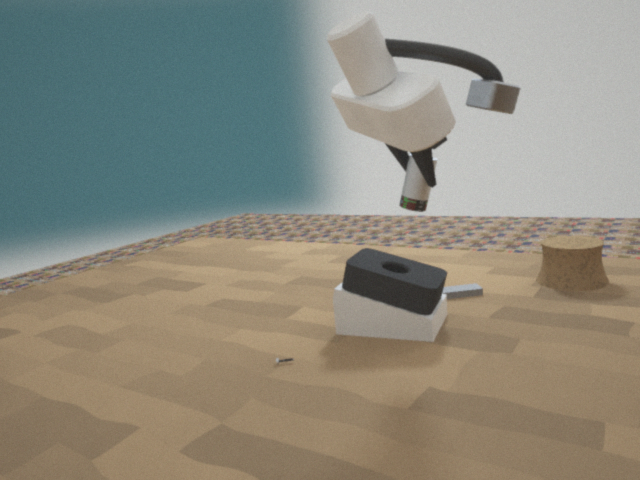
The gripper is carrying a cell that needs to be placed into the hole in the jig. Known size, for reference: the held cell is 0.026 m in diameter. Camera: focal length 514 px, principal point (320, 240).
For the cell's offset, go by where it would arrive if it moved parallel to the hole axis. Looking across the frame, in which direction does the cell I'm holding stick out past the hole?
To the right.
